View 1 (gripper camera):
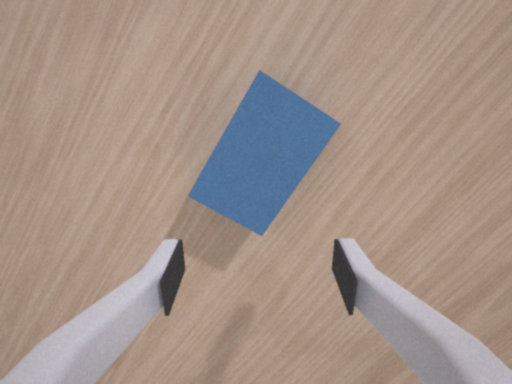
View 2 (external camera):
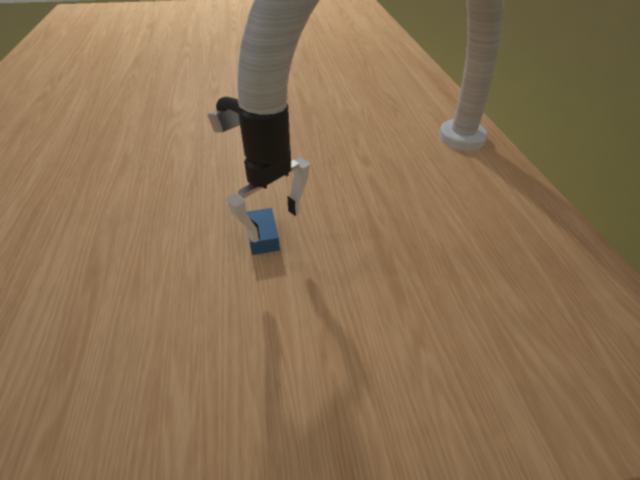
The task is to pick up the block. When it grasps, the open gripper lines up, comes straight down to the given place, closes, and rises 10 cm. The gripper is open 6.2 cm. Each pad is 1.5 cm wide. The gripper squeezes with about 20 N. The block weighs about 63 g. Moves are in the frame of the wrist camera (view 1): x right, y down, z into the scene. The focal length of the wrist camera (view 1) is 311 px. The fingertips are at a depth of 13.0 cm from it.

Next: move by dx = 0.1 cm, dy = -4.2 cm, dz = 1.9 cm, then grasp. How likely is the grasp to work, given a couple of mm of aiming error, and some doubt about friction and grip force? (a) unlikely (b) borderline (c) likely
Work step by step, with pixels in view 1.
Open fingertips: (195, 160) and (324, 159)
Their height above the table: 1.6 cm
Way in: clear.
The fingers overlap it by 1.0 cm from their tips.
Width at the pads: 4.9 cm
Once gripped, the pads press on it about 15° from head-on.
Weight: about 63 g
Center of mass: (260, 154), 0.3 cm horizontally from the middle of where it's gripped
The pads can hold that.
Answer: c

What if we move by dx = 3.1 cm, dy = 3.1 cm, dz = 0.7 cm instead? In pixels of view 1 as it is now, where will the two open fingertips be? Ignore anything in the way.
(257, 321) and (398, 320)
